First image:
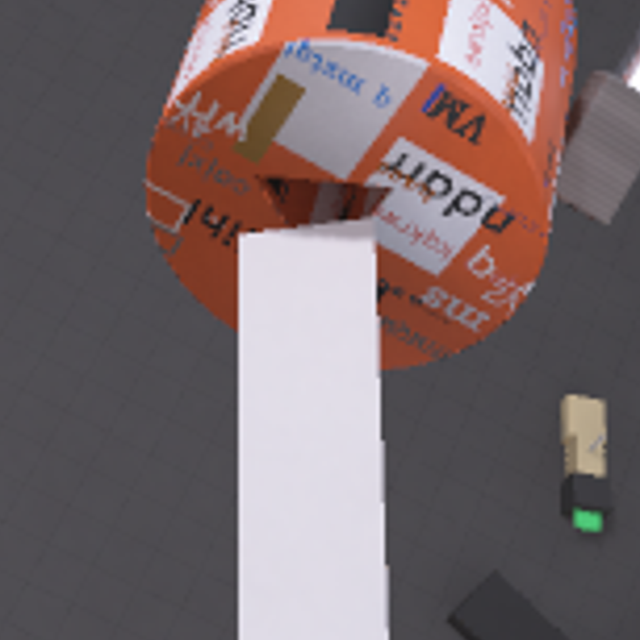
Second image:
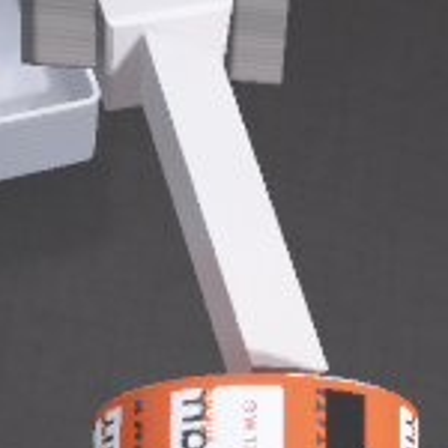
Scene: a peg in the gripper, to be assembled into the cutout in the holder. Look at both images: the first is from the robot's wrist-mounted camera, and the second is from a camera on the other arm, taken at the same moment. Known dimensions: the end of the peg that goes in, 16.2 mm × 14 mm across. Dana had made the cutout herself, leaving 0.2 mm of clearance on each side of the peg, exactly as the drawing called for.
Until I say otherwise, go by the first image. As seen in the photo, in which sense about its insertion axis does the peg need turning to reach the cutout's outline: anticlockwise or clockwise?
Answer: clockwise
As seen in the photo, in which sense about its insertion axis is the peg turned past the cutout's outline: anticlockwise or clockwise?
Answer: anticlockwise
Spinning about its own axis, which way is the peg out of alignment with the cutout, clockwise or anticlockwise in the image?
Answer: It's out anticlockwise.
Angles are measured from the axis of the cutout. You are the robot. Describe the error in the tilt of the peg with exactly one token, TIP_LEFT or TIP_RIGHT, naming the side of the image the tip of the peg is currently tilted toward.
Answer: TIP_LEFT
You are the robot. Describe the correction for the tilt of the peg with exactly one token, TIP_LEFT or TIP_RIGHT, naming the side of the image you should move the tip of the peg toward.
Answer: TIP_RIGHT
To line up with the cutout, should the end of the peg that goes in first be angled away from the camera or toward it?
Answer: away
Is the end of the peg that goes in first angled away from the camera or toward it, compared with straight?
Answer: toward
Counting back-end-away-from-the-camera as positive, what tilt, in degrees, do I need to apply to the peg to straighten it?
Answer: -11 degrees
